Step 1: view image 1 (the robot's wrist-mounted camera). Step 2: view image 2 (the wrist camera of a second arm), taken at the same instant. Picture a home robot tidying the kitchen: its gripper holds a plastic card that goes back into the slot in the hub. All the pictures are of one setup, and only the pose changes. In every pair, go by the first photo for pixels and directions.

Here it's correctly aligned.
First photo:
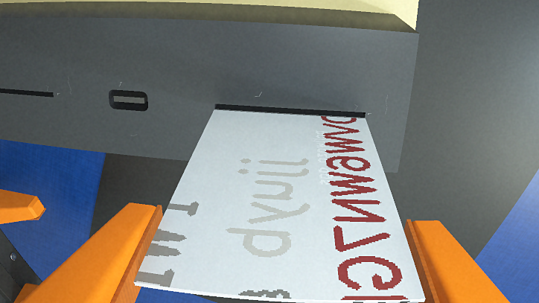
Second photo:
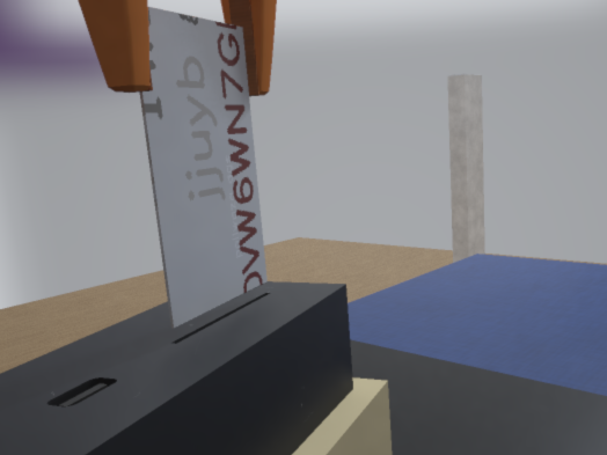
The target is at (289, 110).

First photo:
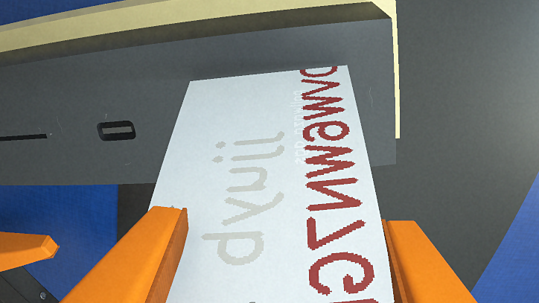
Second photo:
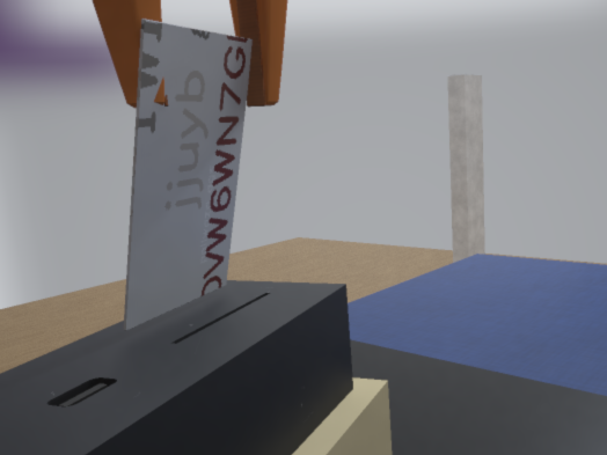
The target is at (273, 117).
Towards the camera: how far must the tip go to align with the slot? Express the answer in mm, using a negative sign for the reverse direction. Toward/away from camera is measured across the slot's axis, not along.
-16.5

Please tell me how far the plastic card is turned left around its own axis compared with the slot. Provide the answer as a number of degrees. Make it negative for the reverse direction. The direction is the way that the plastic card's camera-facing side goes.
0

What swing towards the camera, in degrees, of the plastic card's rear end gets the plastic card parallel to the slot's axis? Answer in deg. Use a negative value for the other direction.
13

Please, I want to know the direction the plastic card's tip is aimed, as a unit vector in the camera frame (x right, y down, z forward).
[-0.01, -0.55, 0.84]

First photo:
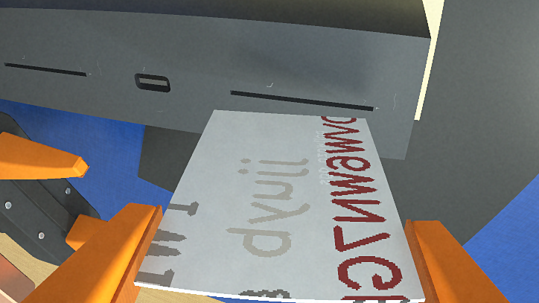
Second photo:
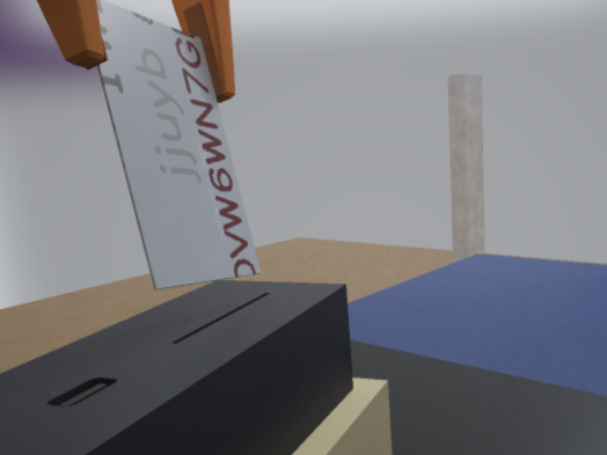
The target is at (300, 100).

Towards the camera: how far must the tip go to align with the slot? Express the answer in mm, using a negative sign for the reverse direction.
-1.3

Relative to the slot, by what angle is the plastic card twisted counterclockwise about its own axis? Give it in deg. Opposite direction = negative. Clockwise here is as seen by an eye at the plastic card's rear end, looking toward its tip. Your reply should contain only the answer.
-1

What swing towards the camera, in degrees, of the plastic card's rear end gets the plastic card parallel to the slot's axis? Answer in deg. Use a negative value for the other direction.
-17

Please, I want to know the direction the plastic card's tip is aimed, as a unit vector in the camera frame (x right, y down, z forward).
[0.02, -0.33, 0.94]

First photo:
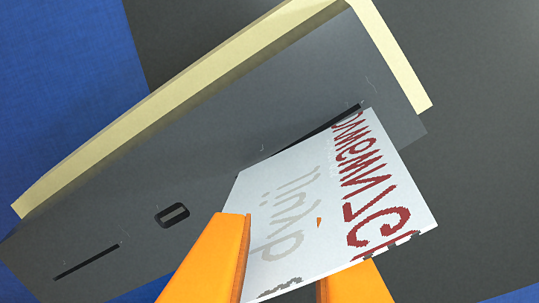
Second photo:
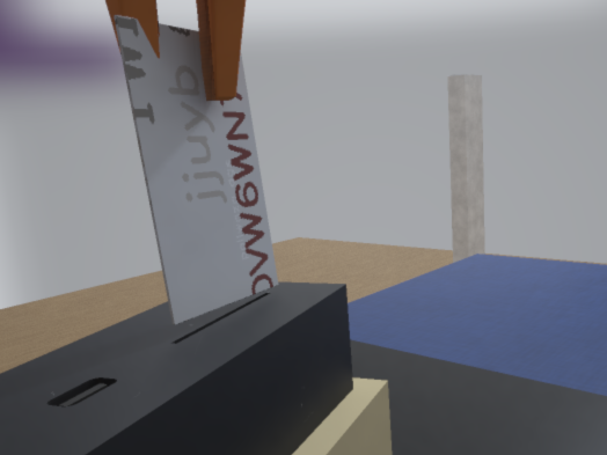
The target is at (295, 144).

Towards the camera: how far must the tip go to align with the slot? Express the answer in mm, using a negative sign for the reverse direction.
-2.4

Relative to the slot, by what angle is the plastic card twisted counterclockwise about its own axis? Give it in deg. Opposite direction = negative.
-5

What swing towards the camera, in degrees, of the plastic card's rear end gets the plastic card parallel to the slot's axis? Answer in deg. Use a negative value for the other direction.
-6

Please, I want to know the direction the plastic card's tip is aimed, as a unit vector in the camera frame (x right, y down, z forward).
[0.05, -0.18, 0.98]

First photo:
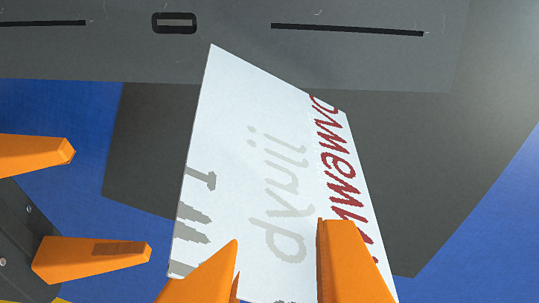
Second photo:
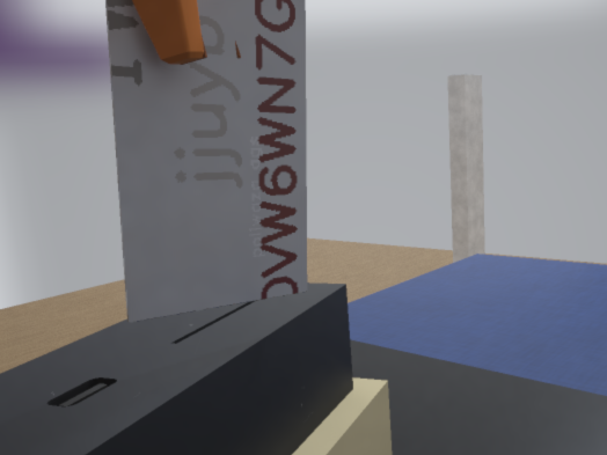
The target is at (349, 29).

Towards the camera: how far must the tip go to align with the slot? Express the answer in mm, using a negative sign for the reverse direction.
8.8

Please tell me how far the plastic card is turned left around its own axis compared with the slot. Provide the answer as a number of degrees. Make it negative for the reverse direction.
-30

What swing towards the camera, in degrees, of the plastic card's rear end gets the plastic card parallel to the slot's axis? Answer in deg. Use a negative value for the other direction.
4

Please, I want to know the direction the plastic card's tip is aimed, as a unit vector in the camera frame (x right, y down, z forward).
[-0.07, -0.52, 0.85]

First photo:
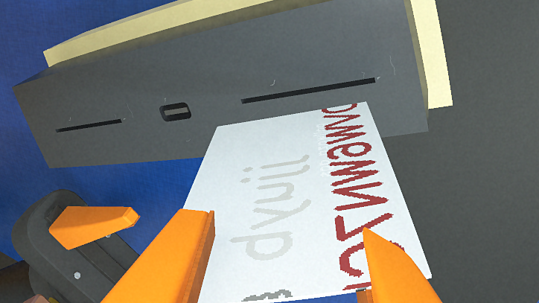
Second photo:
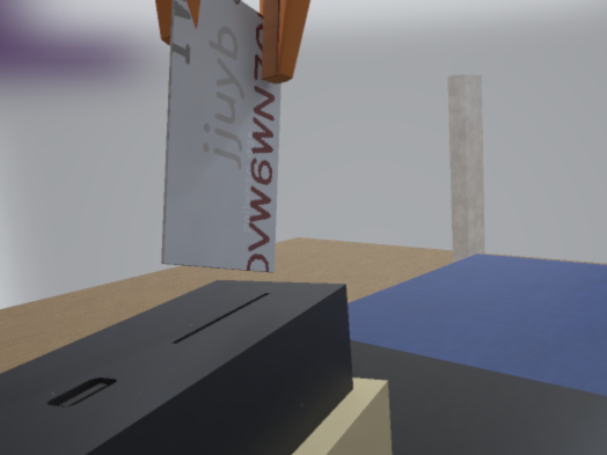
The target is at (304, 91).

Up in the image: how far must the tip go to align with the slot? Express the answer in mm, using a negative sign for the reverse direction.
2.6

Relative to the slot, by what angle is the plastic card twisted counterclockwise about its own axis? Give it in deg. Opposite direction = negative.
-5

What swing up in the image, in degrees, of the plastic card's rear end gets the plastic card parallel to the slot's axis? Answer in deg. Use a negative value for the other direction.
-5

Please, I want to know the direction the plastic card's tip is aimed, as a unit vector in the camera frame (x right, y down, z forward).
[0.02, -0.33, 0.94]
